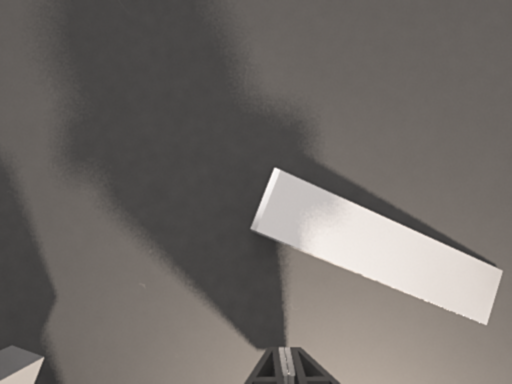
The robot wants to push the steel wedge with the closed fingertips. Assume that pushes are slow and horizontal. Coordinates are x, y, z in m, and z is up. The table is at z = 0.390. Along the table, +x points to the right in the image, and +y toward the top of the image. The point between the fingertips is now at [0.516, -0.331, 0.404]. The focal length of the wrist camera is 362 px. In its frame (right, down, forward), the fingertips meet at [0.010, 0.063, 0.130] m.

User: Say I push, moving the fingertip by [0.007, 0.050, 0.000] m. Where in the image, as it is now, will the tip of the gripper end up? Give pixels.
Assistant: [302, 229]

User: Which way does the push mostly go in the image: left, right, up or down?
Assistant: up

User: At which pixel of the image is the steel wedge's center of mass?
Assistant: [349, 238]

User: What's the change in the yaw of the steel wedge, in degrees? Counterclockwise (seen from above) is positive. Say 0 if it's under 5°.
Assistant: -18

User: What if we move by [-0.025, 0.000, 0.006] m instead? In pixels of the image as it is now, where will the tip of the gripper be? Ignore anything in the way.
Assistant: [211, 375]

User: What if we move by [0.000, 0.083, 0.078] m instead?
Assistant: [314, 24]
